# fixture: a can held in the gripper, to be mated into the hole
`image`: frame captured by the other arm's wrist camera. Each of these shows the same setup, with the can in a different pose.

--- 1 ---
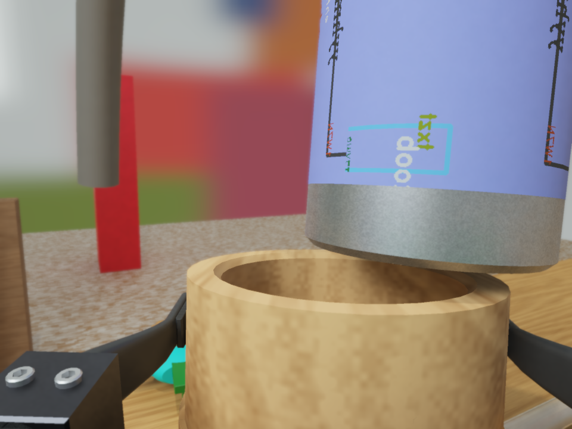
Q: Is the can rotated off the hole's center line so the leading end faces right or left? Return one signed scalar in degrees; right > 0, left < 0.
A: -3
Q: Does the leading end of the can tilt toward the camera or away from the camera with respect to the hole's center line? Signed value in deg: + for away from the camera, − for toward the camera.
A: 0
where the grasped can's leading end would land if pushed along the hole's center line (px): [417, 273]
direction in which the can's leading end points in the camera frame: [-0.07, 1.00, 0.06]
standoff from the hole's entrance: 0.6 cm

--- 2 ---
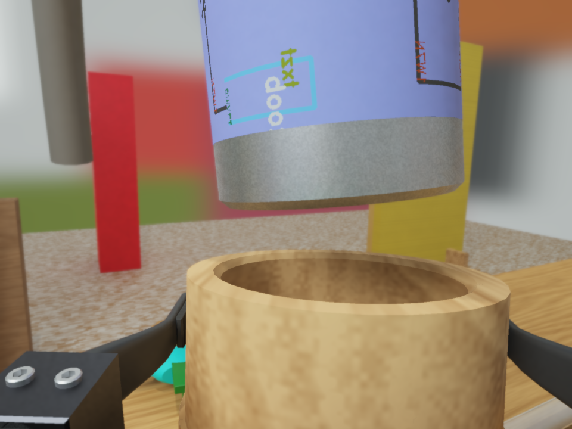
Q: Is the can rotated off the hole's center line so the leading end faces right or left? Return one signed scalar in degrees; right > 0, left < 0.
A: 6
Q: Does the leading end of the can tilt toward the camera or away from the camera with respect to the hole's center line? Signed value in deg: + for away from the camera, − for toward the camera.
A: 5
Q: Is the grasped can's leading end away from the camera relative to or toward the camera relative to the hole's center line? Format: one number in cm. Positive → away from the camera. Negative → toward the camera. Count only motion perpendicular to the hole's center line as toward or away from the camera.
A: -0.3
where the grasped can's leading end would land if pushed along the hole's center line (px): [334, 271]
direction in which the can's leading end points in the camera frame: [0.09, 0.99, 0.11]
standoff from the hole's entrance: 2.1 cm

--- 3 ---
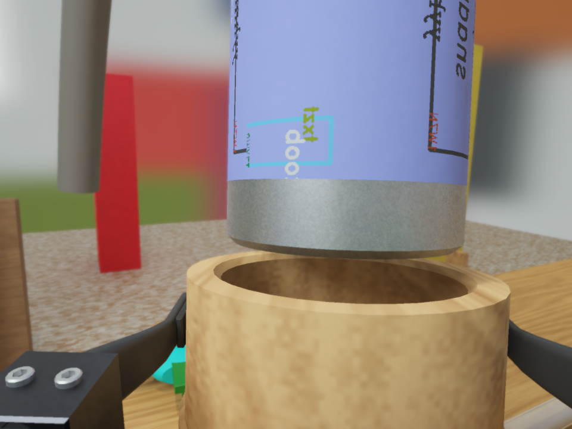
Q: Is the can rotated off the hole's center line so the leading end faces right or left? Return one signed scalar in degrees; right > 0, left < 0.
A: 0
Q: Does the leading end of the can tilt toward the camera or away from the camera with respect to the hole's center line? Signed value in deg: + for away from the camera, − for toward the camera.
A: 0
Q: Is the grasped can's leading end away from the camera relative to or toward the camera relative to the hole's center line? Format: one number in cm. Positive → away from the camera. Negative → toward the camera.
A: 0.0
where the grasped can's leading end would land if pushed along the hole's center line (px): [339, 269]
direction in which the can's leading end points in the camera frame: [-0.03, 1.00, 0.04]
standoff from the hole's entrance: 0.8 cm

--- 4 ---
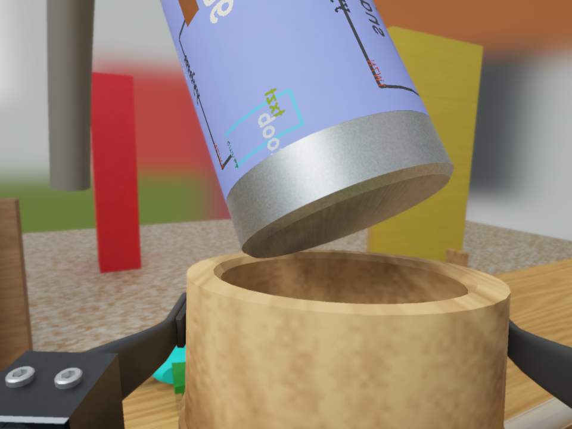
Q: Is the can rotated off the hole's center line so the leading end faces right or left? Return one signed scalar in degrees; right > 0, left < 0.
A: 23
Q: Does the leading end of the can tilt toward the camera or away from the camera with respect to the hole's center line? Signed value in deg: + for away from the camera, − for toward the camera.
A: -13
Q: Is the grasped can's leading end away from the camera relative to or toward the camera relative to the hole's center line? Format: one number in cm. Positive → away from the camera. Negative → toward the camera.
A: 0.4
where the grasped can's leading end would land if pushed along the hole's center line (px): [346, 267]
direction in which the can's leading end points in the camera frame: [0.33, 0.91, -0.23]
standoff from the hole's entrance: 1.3 cm
